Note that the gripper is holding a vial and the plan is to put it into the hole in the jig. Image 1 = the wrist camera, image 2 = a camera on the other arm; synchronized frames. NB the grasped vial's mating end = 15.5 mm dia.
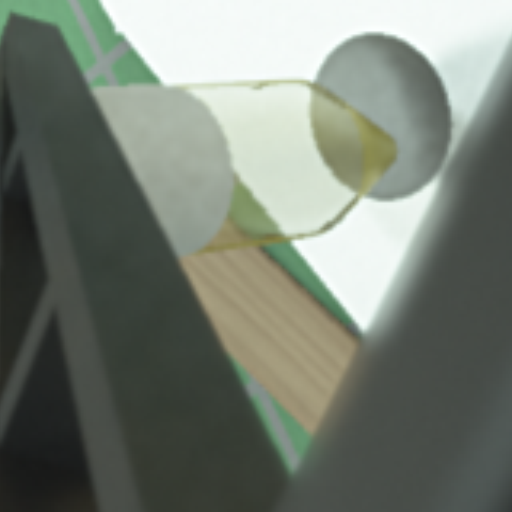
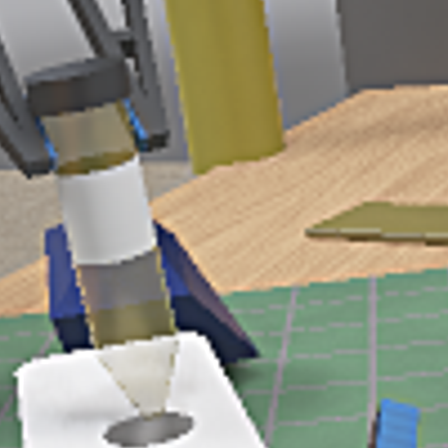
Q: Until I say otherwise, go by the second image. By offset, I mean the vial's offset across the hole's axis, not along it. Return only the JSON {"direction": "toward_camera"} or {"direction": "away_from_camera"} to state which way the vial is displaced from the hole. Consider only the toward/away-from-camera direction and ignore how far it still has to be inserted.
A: {"direction": "away_from_camera"}
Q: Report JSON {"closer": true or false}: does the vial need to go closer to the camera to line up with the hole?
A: {"closer": true}
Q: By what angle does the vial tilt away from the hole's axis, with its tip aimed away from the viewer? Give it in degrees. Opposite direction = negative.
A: +1
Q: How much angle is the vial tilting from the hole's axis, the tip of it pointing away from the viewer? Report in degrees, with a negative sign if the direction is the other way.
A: +1
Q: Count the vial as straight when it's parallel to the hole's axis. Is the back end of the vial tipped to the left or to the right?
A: left
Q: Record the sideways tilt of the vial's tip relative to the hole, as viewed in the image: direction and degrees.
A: Right, 3°
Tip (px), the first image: (381, 150)
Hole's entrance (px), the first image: (378, 116)
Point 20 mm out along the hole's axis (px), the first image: (249, 138)
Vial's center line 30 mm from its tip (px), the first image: (186, 168)
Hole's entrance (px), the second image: (149, 429)
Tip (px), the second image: (154, 416)
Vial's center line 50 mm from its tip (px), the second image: (94, 160)
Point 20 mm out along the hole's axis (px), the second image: (131, 328)
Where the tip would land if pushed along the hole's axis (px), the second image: (155, 422)
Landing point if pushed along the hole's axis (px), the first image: (389, 148)
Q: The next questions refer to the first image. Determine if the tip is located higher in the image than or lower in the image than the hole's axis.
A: Lower
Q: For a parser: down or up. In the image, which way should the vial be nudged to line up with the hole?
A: up
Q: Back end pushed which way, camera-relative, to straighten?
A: Away from the camera.
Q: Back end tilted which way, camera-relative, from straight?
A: Toward the camera.
